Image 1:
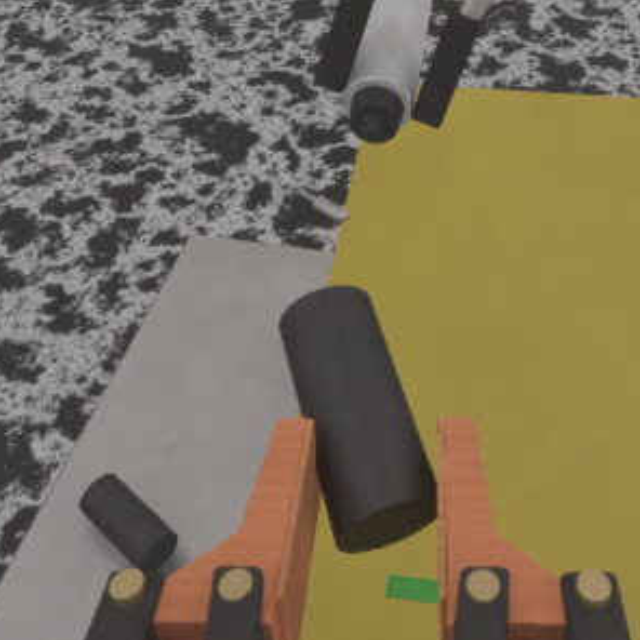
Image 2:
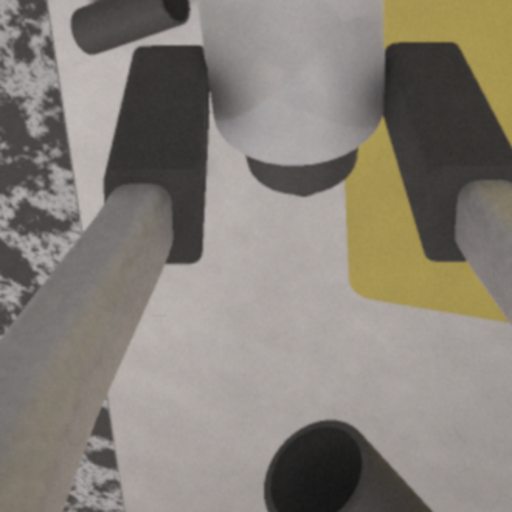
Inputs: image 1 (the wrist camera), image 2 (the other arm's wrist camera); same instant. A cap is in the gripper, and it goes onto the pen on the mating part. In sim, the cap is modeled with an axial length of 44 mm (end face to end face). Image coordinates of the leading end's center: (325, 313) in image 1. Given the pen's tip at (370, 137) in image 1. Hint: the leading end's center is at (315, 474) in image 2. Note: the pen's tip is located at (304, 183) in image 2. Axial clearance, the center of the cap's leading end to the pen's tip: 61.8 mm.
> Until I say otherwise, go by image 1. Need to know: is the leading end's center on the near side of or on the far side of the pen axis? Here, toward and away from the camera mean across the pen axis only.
near side

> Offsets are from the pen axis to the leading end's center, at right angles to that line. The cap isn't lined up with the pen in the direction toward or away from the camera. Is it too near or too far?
Too near

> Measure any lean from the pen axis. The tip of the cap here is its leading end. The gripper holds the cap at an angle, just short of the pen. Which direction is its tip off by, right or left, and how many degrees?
Left, 25.9 degrees

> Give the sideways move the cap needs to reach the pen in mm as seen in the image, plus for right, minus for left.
+1 mm

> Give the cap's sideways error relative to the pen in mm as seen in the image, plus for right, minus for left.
-1 mm
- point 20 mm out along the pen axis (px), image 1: (359, 189)
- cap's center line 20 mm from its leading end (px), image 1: (352, 400)
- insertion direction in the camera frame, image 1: [0.10, -0.65, 0.76]
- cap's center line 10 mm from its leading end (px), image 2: (344, 503)
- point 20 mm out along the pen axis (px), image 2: (311, 284)
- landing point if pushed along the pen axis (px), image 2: (292, 211)
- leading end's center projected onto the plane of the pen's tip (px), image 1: (369, 122)
